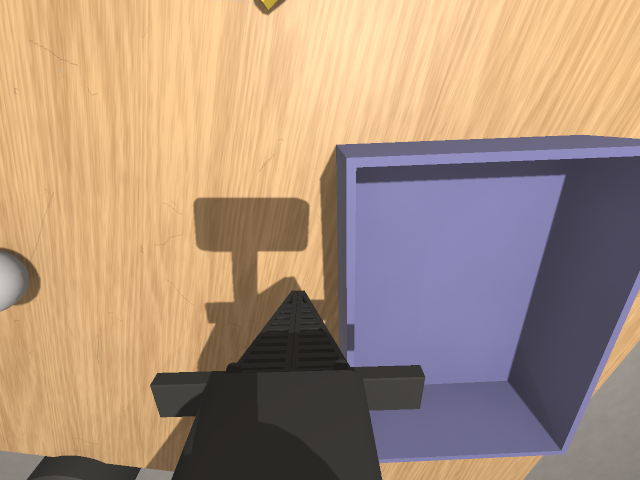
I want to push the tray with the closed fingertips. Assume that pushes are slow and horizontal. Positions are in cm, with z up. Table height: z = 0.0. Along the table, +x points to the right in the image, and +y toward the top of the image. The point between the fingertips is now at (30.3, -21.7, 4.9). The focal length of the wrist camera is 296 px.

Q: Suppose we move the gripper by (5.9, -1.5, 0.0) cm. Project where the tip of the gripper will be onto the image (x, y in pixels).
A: (405, 315)

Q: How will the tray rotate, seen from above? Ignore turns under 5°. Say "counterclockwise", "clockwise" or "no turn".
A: no turn
